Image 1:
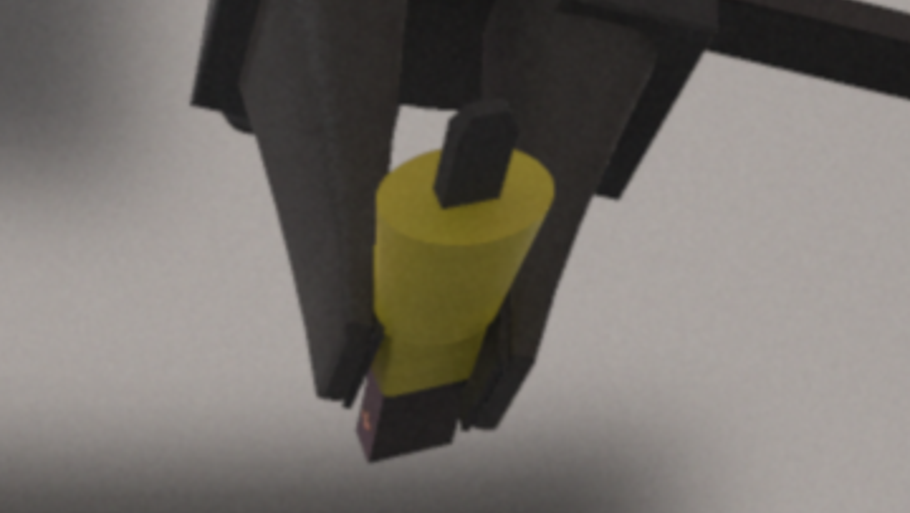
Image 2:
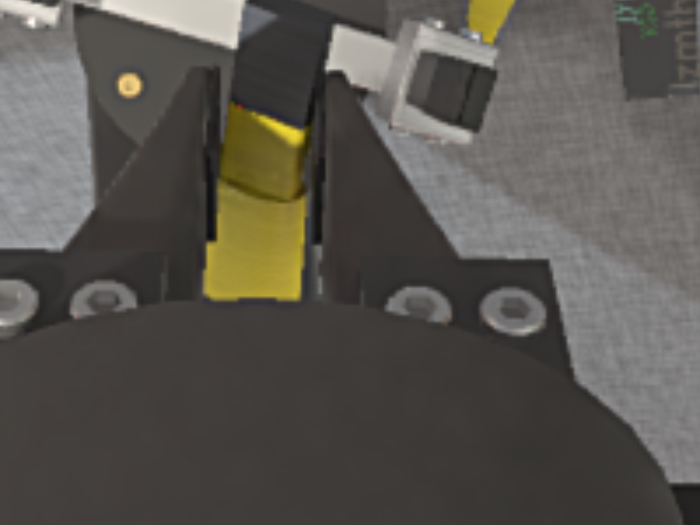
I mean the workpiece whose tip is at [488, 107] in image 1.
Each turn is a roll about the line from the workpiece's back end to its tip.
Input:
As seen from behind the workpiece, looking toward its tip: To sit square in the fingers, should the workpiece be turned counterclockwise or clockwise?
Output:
Counterclockwise

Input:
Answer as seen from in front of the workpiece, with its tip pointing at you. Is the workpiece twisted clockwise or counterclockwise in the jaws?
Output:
Counterclockwise

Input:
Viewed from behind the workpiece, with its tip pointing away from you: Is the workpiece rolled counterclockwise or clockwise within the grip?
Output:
Clockwise

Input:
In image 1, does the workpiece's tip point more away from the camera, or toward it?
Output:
Toward
